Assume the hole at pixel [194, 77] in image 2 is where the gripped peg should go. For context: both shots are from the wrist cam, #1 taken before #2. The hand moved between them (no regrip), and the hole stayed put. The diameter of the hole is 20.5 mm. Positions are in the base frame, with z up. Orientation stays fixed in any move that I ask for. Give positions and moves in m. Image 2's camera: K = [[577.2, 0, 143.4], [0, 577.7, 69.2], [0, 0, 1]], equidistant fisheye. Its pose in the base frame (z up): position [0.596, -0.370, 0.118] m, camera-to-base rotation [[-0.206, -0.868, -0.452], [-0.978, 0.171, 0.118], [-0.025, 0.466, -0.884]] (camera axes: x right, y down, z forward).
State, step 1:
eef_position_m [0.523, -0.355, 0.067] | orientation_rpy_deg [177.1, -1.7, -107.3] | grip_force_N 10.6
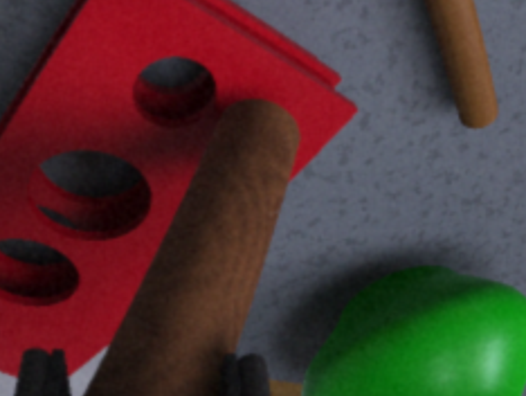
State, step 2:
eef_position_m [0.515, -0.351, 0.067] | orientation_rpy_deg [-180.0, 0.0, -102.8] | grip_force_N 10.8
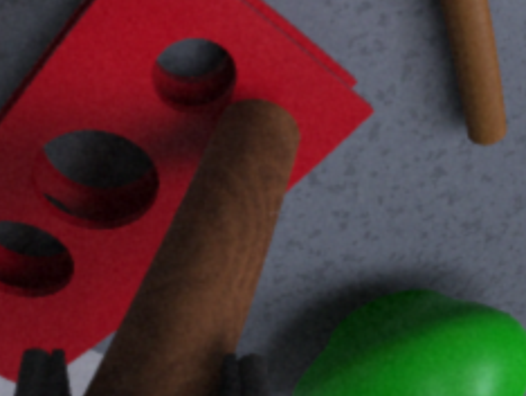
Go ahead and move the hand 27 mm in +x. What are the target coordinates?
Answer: [0.542, -0.351, 0.067]
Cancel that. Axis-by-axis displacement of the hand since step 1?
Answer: [-0.008, 0.004, 0.000]
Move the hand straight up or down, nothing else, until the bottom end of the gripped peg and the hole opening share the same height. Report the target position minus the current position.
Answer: [0.000, 0.000, -0.005]
